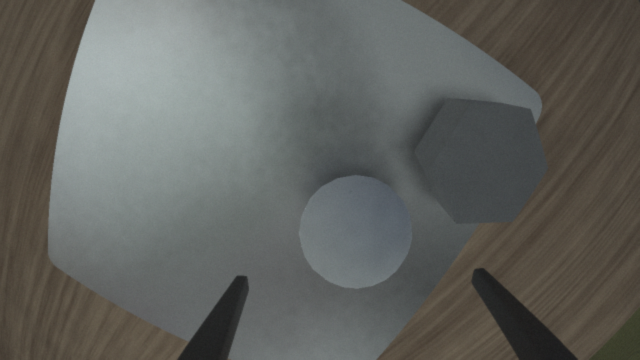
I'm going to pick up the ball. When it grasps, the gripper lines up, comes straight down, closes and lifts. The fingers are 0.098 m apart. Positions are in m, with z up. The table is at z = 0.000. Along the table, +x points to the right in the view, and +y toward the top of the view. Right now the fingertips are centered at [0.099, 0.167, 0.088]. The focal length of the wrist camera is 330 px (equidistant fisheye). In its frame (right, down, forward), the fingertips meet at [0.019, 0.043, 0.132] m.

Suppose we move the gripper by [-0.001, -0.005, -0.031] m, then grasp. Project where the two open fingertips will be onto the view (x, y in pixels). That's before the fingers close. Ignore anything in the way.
[258, 255] and [446, 251]

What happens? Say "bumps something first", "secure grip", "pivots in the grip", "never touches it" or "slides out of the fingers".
slides out of the fingers

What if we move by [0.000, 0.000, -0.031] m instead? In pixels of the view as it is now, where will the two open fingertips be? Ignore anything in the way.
[260, 247] and [450, 243]
